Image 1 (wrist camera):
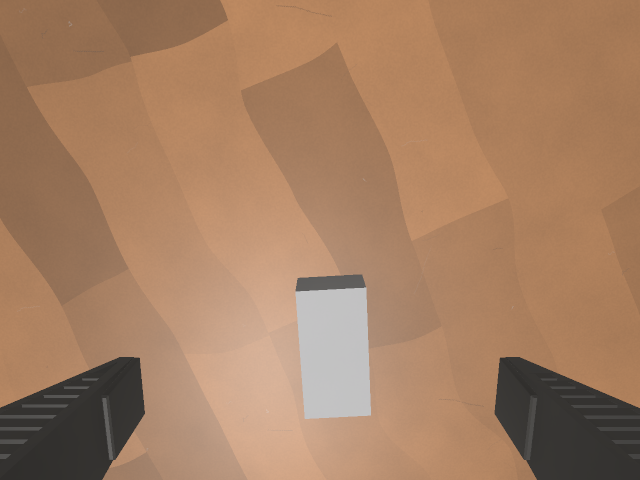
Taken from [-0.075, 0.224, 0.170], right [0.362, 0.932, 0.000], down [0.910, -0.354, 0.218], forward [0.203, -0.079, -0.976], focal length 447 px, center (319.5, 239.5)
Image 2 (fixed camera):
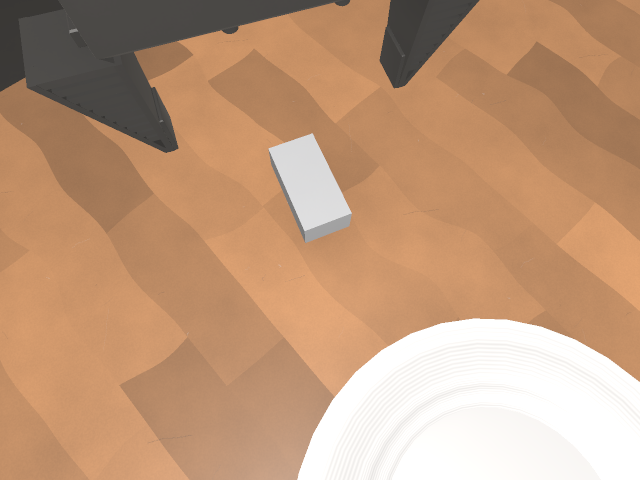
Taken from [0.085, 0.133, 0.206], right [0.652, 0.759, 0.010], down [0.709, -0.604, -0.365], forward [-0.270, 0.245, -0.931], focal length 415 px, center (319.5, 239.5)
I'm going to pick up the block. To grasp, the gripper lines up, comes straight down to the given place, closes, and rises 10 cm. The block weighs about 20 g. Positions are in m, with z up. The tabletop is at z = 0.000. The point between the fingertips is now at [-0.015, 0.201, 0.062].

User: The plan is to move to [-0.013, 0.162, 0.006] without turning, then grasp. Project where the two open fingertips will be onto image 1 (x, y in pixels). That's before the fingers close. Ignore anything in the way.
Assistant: [111, 346] and [349, 346]

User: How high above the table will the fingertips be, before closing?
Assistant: 0.006 m

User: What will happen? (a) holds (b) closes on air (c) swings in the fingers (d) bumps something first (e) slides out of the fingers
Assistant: d

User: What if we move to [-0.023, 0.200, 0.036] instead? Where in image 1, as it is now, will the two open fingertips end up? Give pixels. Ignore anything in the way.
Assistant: [161, 321] and [455, 321]

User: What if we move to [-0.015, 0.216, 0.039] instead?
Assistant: [214, 331] and [516, 331]
